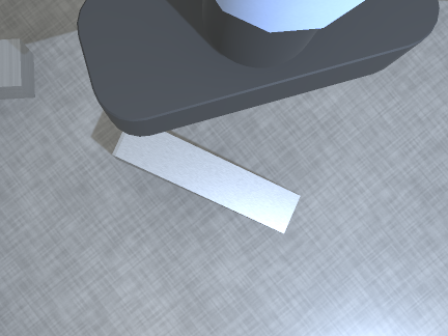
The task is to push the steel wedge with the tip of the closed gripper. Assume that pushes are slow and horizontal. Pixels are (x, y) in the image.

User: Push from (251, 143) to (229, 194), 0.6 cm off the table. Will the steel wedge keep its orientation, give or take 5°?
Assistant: No
